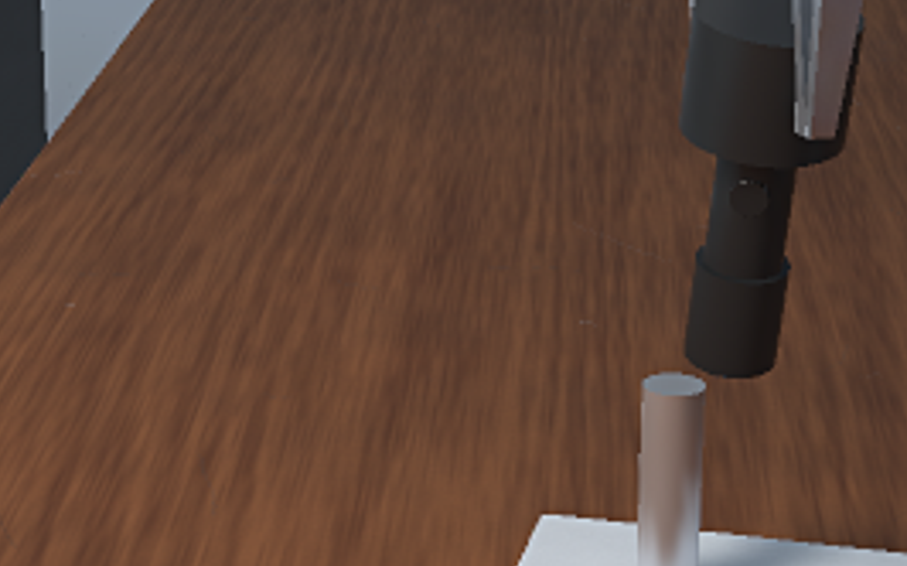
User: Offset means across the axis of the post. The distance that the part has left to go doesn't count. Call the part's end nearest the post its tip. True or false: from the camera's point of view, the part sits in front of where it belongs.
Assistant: True
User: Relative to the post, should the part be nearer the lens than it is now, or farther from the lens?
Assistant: Farther
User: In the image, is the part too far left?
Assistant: No
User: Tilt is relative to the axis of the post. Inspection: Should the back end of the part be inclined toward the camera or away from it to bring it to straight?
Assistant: The back end should be inclined 9.5° away from the camera.
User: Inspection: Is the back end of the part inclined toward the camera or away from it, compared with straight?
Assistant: The back end is inclined 9.5° toward the camera.
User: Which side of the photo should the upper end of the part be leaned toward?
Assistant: The left.
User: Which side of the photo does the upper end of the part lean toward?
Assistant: The right.
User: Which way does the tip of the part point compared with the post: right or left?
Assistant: Left
